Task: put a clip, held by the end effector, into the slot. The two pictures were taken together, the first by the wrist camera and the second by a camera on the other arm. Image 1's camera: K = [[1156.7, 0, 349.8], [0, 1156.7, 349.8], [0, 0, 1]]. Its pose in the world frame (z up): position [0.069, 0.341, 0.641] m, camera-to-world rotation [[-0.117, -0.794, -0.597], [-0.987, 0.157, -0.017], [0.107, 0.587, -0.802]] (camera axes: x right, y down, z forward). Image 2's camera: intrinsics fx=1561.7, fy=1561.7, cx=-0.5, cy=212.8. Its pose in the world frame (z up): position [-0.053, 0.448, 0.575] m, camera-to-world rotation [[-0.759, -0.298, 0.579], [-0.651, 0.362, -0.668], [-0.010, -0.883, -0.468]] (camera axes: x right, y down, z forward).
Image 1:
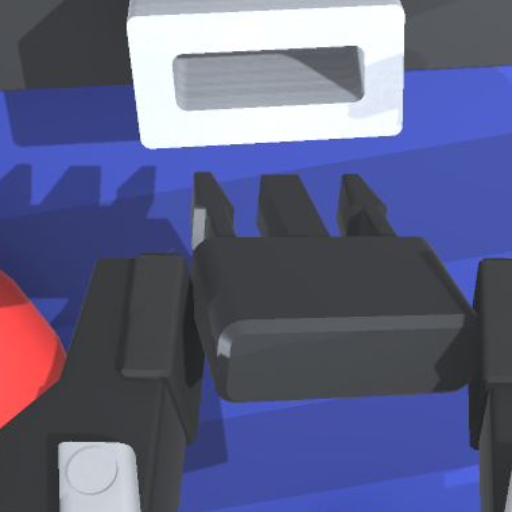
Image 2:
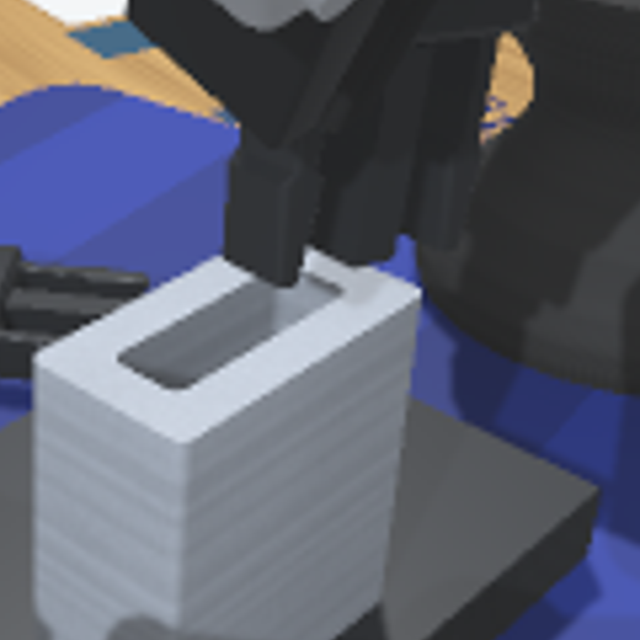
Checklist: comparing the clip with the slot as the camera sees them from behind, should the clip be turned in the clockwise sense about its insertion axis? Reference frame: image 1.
No
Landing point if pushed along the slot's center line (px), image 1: (271, 155)
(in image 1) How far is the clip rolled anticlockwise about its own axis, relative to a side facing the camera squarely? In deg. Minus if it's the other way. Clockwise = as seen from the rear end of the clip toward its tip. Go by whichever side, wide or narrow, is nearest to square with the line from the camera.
-28
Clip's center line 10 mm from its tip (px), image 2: (363, 138)
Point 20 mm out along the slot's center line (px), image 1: (278, 147)
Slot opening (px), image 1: (269, 78)
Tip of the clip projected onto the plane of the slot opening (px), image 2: (330, 373)
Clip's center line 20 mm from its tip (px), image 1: (313, 276)
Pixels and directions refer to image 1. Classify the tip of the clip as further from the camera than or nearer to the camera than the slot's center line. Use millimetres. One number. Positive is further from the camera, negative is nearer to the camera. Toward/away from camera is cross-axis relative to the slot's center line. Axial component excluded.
10.8
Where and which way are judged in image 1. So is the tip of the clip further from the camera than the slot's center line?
Yes
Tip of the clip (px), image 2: (342, 253)
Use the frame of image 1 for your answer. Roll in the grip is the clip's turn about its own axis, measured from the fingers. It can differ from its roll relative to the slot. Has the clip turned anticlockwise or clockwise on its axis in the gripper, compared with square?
Clockwise
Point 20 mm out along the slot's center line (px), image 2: (248, 122)
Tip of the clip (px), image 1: (276, 197)
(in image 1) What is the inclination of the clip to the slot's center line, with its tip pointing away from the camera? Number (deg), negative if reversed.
1
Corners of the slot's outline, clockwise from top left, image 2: (109, 358), (284, 261), (350, 290), (176, 395)
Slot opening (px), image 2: (234, 323)
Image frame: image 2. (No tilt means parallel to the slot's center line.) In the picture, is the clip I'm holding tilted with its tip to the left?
Yes
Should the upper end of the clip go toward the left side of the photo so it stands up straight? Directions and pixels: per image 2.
Yes
